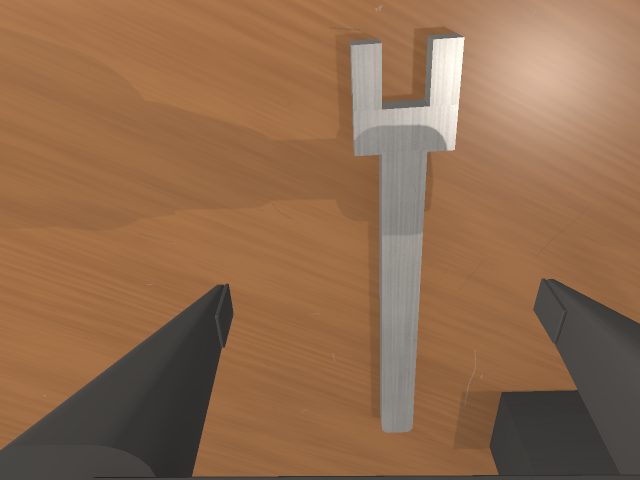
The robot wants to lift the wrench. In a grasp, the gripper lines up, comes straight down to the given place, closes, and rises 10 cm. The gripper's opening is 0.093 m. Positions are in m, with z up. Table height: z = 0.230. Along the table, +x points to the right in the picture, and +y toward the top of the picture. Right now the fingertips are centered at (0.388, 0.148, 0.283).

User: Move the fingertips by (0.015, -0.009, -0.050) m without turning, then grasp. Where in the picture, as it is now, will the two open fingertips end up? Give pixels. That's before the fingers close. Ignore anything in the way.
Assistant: (291, 239) and (520, 234)

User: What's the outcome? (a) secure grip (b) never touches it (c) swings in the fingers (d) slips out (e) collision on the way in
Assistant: a
